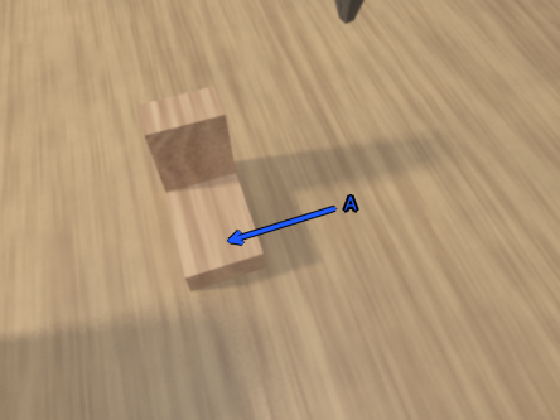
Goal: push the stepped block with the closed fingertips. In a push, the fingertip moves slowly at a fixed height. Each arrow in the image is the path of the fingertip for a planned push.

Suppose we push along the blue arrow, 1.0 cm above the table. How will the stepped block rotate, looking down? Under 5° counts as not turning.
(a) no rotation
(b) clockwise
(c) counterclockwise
b
